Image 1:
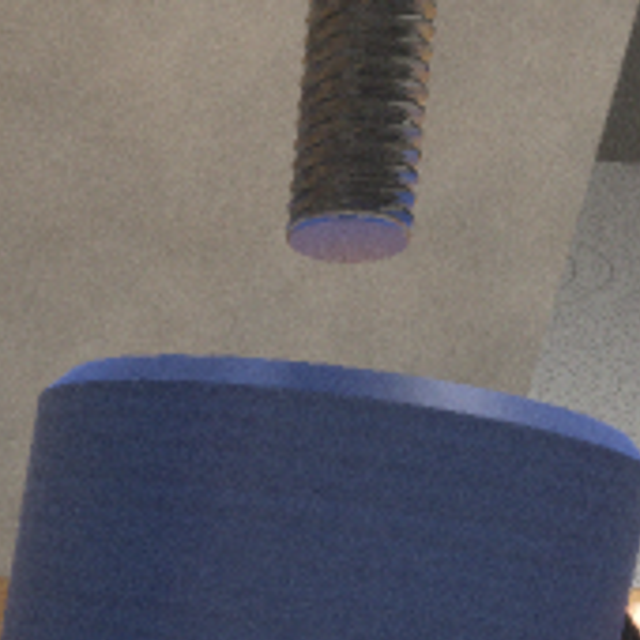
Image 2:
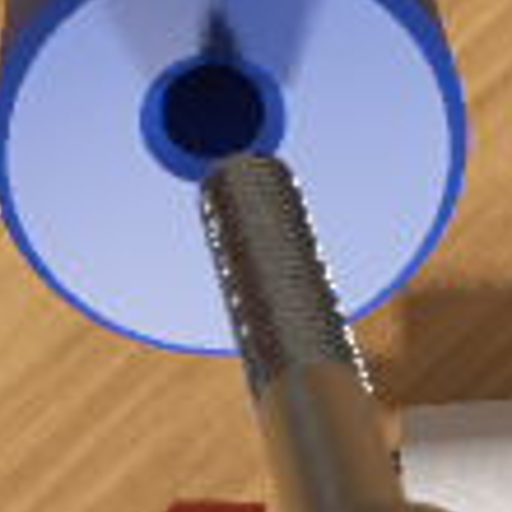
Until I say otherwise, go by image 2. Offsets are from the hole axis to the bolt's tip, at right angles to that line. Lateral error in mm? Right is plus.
2.7 mm

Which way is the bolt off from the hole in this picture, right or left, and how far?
Right, 2.7 mm

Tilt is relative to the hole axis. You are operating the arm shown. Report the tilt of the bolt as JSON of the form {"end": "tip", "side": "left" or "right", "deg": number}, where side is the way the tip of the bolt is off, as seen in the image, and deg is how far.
{"end": "tip", "side": "left", "deg": 7}

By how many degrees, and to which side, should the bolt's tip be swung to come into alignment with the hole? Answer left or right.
7 degrees, right

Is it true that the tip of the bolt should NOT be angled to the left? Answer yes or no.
yes

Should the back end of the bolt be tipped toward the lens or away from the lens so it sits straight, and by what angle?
Toward the lens, 5°

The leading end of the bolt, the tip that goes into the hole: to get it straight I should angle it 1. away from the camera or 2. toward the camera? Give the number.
1

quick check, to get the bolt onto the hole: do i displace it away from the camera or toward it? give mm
toward the camera, 1.9 mm

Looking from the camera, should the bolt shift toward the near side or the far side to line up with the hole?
Near side

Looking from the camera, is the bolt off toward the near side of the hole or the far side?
Far side
